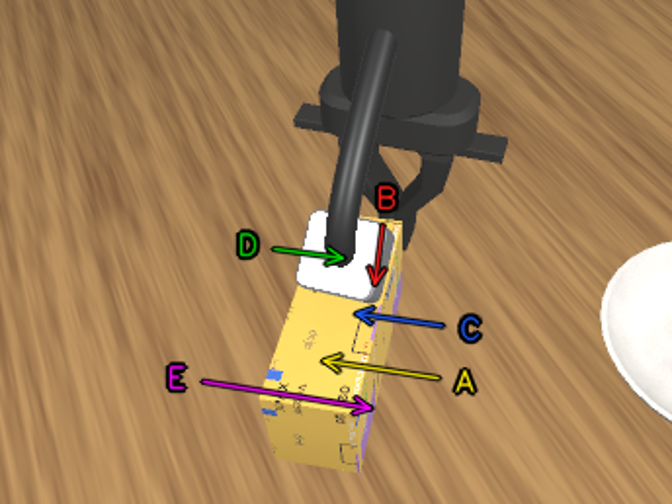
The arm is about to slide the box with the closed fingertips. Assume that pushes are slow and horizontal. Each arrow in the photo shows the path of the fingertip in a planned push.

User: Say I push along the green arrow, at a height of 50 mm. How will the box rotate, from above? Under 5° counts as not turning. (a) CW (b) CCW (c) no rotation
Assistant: a
